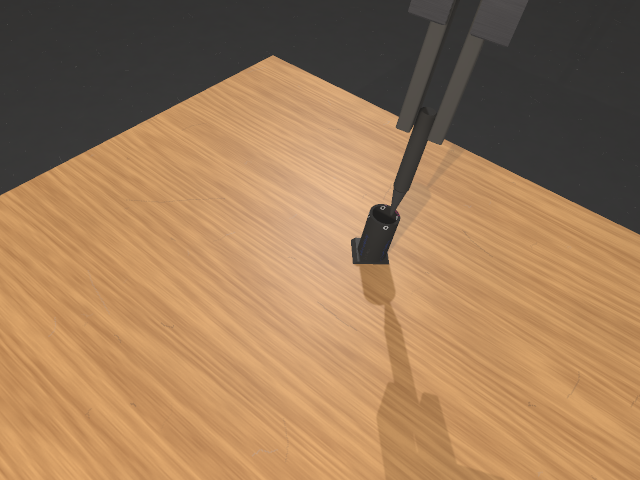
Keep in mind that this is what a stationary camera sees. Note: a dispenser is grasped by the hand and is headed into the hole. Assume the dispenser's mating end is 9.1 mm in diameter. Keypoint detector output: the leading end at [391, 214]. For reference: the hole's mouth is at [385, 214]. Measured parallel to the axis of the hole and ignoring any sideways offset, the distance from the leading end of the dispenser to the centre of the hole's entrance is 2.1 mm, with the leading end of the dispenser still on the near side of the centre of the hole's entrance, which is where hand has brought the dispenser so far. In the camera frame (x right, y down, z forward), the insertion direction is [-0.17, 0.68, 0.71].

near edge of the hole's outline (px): [381, 222]
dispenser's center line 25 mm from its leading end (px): [401, 185]
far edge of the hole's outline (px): [387, 206]
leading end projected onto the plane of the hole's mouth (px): [390, 216]
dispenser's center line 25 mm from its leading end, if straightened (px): [401, 185]
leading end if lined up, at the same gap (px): [385, 212]
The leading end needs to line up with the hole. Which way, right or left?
left
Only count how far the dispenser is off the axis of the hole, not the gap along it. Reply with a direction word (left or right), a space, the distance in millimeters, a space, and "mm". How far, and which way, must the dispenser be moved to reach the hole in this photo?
left 3.7 mm
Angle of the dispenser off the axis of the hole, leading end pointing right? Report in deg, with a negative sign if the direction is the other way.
0
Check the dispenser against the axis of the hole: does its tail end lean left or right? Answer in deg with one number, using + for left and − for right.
0
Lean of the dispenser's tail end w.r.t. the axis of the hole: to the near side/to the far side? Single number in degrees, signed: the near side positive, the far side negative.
0
